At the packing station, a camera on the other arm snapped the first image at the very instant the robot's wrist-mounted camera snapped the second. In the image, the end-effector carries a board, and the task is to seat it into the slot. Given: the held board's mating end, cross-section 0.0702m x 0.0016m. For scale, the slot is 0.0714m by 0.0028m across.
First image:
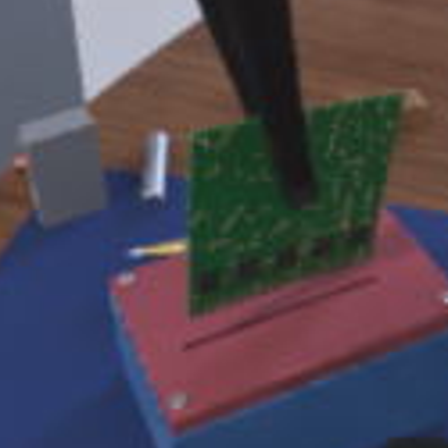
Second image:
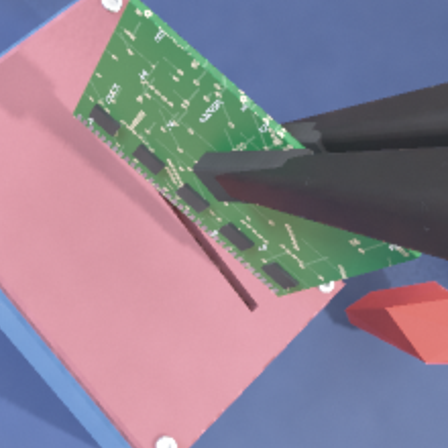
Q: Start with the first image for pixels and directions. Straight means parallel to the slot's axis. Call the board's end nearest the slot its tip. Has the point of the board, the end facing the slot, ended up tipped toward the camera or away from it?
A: Toward the camera

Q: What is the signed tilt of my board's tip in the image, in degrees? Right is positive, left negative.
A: -9°

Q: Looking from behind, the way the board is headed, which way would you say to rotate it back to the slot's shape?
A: Clockwise.

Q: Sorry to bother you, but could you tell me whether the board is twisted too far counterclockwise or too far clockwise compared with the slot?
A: Counterclockwise

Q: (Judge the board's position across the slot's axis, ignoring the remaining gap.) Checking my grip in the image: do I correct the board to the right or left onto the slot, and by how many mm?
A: Left, 1.2 mm

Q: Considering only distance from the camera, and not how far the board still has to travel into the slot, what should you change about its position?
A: Move it closer to the camera

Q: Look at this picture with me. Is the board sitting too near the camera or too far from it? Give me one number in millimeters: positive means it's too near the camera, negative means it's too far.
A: -2.8 mm

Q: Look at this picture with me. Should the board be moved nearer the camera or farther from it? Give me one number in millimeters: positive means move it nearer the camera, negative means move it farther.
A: +2.8 mm
